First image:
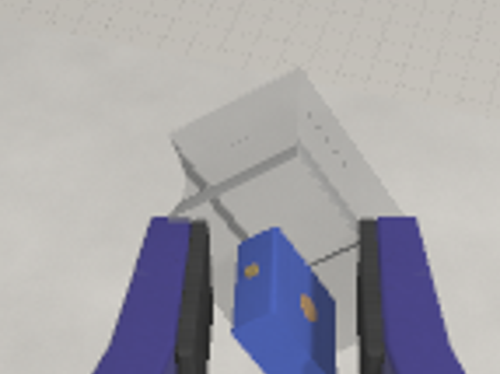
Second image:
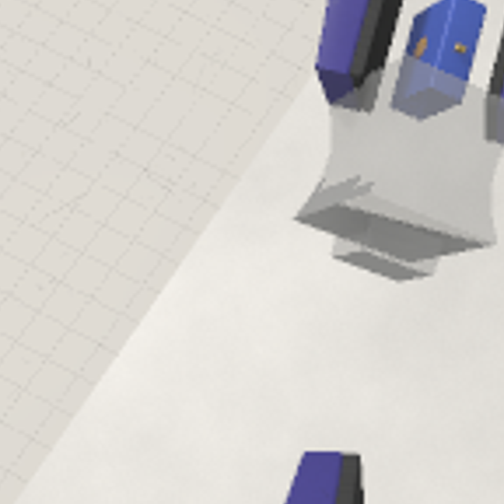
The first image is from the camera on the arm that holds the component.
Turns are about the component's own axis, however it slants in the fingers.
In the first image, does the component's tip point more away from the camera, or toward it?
Away
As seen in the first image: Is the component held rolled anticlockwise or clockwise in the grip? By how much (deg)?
Anticlockwise, 31°
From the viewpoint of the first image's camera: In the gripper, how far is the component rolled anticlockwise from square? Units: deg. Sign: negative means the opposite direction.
31
